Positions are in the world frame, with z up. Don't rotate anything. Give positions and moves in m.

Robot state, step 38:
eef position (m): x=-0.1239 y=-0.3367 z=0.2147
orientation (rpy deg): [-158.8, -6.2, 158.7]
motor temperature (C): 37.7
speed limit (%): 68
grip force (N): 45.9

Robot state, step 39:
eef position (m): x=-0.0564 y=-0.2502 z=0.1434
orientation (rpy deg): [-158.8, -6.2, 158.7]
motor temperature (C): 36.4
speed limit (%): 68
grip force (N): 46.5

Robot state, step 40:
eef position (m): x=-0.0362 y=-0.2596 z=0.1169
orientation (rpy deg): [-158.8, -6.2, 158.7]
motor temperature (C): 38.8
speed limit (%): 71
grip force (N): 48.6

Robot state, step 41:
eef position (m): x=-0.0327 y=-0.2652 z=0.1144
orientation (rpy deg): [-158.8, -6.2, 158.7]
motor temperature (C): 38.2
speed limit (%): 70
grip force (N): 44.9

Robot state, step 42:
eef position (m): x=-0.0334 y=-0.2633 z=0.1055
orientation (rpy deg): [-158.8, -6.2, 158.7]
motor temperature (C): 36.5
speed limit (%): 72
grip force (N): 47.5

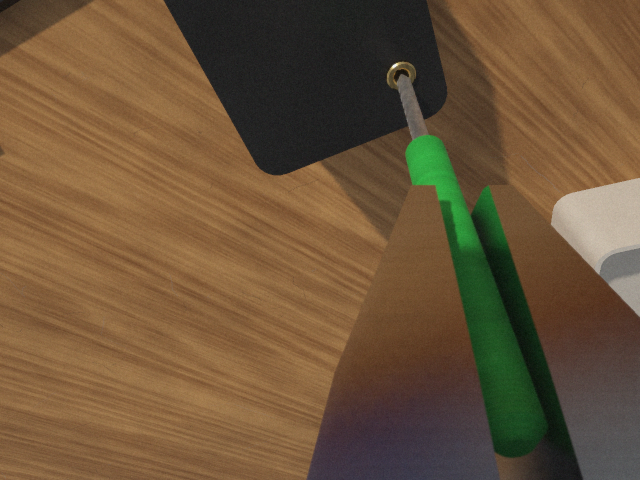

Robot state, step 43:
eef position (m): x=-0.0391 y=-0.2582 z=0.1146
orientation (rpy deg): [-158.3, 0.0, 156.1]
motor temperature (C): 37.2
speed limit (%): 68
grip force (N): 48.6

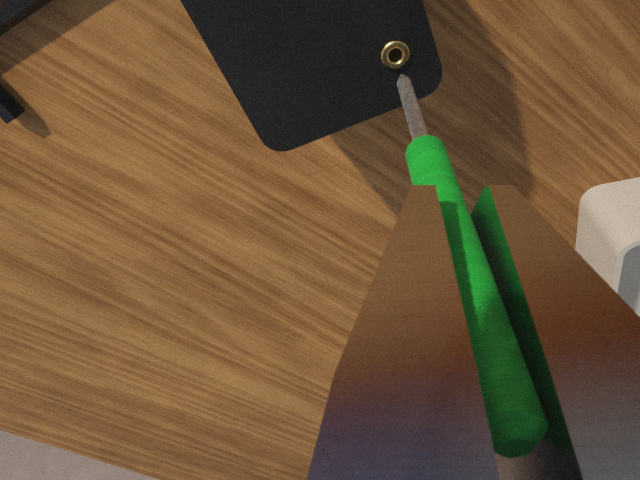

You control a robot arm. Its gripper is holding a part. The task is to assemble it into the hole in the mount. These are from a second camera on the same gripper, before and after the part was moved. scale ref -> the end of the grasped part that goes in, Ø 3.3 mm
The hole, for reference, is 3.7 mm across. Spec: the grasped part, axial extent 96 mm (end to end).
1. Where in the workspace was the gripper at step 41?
x=-0.0327 y=-0.2652 z=0.1144
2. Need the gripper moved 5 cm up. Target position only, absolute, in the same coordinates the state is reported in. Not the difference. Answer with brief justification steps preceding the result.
Now at x=-0.0391 y=-0.2582 z=0.1146
Move by x=0.0000 y=0.0000 z=0.0500
x: -0.0391 + 0.0000 = -0.0391
y: -0.2582 + 0.0000 = -0.2582
z: 0.1146 + 0.0500 = 0.1646
Final answer: x=-0.0391 y=-0.2582 z=0.1646
